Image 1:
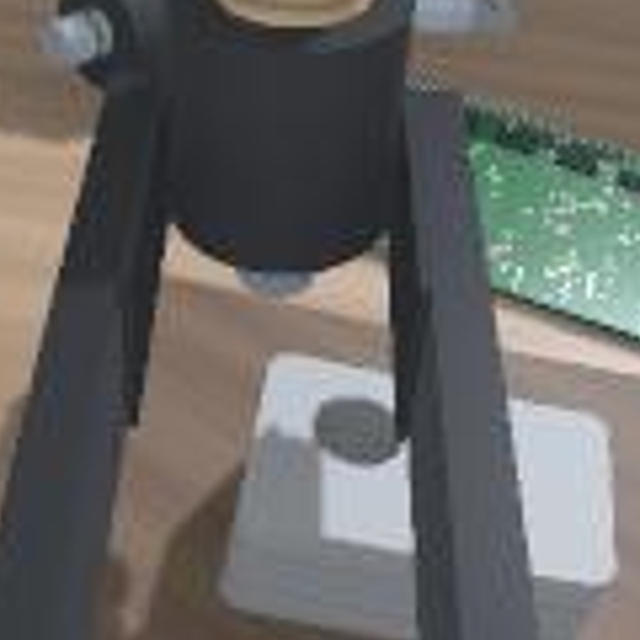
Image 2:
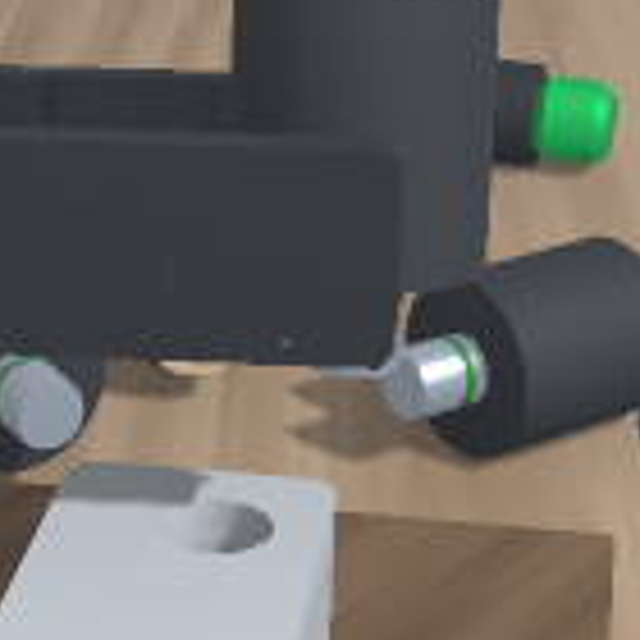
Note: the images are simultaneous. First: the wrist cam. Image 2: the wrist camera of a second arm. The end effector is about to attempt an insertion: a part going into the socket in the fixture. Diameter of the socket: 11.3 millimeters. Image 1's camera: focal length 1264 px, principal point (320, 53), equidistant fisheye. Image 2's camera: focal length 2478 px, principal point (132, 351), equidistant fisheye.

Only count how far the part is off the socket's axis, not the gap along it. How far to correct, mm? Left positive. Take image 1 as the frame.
-15 mm
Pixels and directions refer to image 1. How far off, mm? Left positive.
15 mm
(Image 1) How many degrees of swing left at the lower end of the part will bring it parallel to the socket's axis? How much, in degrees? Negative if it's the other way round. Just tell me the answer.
6.9
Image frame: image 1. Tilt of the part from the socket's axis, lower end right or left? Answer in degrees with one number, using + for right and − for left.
6.9
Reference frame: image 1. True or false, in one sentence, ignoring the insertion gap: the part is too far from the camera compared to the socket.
True, it is too far from the camera.
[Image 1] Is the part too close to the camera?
No.
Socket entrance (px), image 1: (358, 430)
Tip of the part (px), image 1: (275, 271)
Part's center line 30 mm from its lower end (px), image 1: (287, 62)
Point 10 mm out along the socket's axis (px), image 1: (375, 375)
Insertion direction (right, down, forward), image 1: [-0.18, 0.84, 0.52]
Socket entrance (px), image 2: (216, 526)
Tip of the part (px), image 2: (351, 364)
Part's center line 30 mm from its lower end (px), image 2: (363, 71)
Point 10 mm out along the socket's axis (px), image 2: (218, 435)
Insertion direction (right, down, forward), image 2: [0.00, 0.92, 0.40]
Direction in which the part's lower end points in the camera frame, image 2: [-0.02, 0.96, 0.29]
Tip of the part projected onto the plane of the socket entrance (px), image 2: (347, 474)
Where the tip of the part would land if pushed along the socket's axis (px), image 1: (259, 342)
